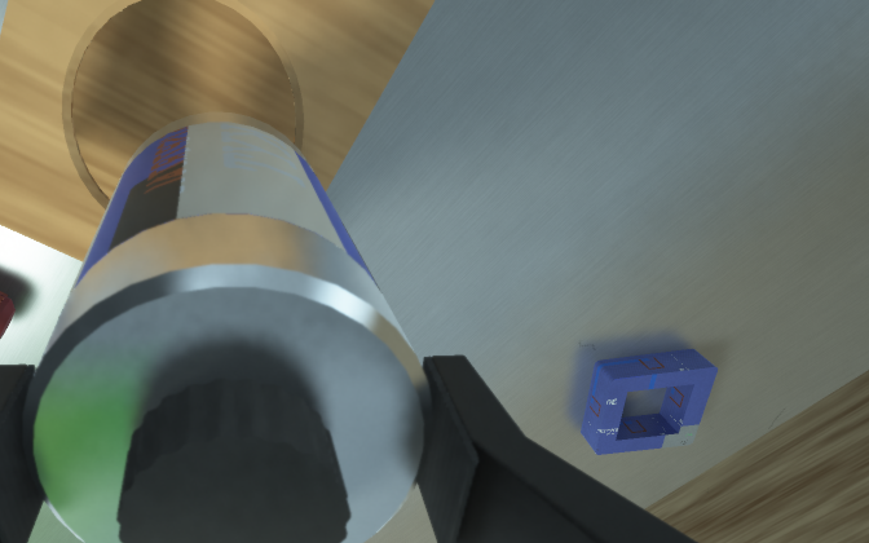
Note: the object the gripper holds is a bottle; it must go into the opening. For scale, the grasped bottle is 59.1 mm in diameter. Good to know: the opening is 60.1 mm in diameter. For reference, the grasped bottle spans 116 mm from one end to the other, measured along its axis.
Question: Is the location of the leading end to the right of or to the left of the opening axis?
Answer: Right
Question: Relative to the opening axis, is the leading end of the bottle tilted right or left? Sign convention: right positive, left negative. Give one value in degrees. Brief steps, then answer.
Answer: Leading end at (219, 223)
50 mm back along its center line: (223, 300)
If it were straight, that would be at (209, 300)
The difference has a component of 12.7 px right
At about 4.62 px/mm, that's 12.7 / 4.62 = 2.7 mm
Its rear end leans asin(2.7 / 50) = 3° that way, so its leading end points left
Answer: -3
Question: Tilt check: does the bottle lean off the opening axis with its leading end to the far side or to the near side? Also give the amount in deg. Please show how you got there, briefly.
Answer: Leading end at (219, 223)
50 mm back along its center line: (223, 300)
If it were straight, that would be at (209, 300)
The difference has a component of 3.3 px to the near side
At about 4.21 px/mm, that's 3.3 / 4.21 = 0.8 mm
Its rear end leans asin(0.8 / 50) = 1° that way, so its leading end points to the far side
Answer: Far side, 1°
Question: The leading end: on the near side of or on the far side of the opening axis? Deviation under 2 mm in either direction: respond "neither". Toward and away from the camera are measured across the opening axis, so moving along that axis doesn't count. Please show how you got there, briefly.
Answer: Leading end at (219, 223), opening at (183, 129)
Gap along the axis ≈ 3.0 mm
Pushed straight in, it lands at (219, 220)
Its miss has a component of 77.3 px to the far side
Scale that way ≈ 3.67 px/mm
Offset = 77.3 / 3.67 = 21.1 mm
Answer: Far side
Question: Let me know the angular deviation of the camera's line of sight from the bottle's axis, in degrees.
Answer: 19°
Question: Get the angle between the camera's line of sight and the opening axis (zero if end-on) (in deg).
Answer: 12°
